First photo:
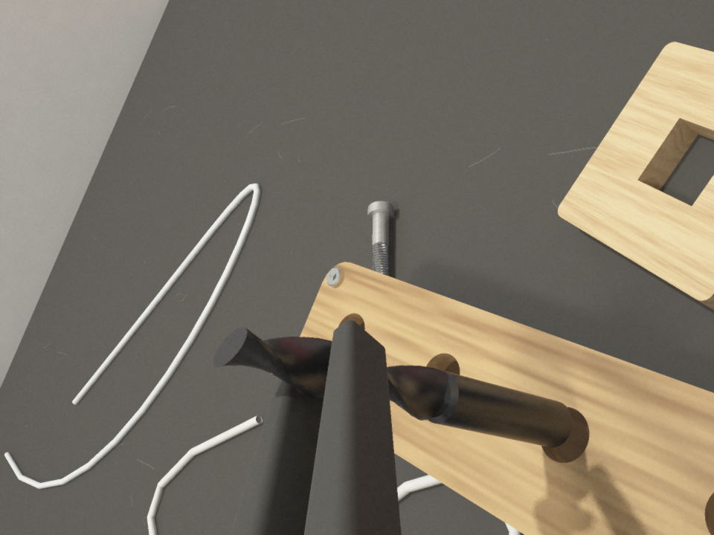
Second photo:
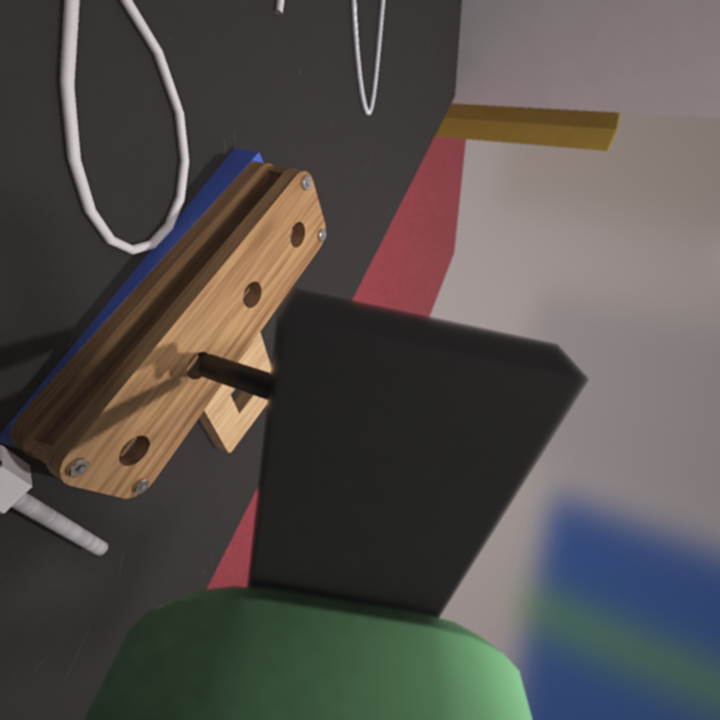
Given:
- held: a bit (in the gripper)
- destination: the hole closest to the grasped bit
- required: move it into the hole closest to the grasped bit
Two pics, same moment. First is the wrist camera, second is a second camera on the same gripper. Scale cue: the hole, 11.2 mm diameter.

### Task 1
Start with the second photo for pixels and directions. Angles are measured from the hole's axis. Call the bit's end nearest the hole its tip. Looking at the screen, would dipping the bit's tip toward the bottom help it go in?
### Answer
No
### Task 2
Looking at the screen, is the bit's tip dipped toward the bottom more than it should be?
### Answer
Yes
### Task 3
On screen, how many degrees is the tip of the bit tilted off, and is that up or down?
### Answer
5.3°, down
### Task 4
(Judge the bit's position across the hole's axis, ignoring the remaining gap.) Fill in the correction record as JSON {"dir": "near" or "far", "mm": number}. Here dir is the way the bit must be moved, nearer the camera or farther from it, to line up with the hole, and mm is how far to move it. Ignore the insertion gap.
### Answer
{"dir": "near", "mm": 1.5}
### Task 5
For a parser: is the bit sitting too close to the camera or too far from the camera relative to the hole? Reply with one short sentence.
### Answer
It is too far from the camera.
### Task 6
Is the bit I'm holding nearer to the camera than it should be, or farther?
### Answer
It's farther than it should be.
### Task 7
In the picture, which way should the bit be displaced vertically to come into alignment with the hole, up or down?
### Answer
Down
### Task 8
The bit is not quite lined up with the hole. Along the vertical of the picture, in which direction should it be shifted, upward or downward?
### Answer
Downward
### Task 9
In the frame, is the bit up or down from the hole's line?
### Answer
It's up from the line in the frame.
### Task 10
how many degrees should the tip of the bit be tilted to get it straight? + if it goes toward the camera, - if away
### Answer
+3.0°
